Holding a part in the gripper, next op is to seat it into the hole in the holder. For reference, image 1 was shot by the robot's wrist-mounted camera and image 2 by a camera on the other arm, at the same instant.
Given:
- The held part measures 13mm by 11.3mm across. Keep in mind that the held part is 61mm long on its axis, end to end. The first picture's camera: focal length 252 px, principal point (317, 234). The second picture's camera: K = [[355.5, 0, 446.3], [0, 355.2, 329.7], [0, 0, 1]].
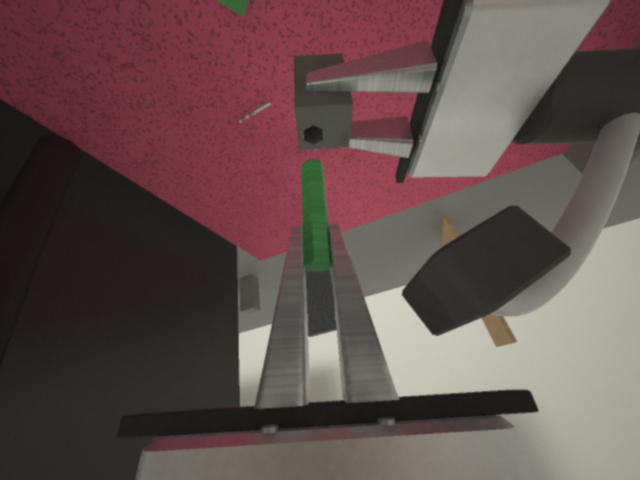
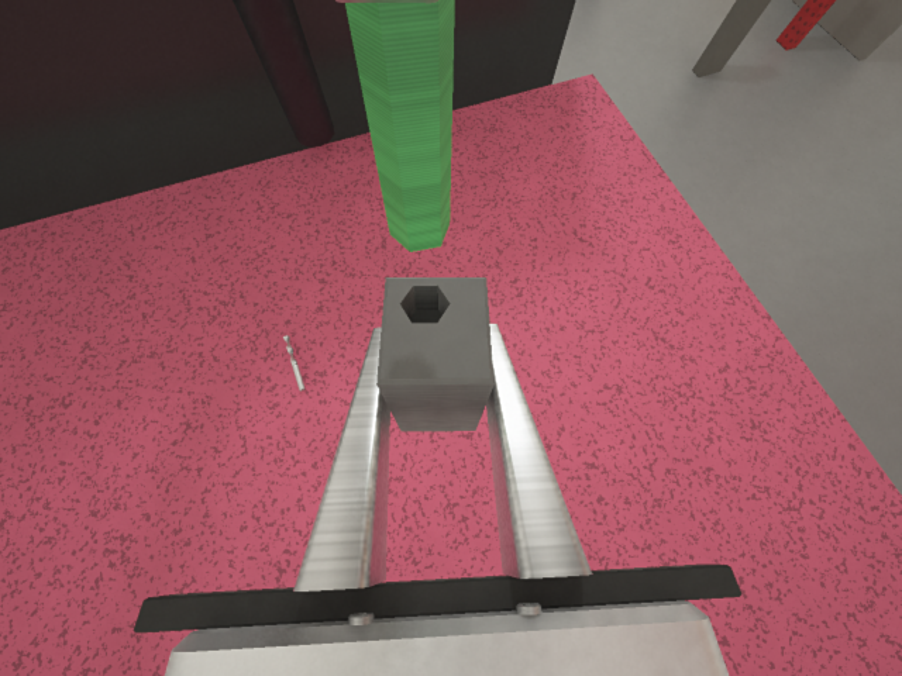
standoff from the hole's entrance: 26.9 mm
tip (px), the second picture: (420, 230)

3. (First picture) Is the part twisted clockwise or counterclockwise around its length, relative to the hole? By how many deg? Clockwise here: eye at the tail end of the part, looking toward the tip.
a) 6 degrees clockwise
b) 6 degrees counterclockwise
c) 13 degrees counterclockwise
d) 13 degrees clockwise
c

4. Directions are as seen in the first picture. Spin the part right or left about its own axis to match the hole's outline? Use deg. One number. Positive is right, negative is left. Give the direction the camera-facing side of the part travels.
13
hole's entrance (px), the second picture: (425, 303)
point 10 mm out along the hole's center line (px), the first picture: (314, 146)

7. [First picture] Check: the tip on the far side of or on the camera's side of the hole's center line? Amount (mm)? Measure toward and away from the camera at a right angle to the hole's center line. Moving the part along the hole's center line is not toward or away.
camera's side, 0.2 mm

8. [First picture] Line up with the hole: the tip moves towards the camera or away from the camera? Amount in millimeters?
away, 0.2 mm
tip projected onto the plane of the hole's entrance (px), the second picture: (425, 297)
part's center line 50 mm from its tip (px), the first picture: (317, 245)
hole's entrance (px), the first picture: (313, 135)
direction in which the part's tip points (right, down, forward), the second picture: [-0.01, 0.46, 0.89]
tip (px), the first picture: (312, 166)
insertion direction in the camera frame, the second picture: [-0.01, 0.46, 0.89]
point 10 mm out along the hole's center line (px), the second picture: (423, 283)
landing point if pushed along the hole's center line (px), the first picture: (310, 135)
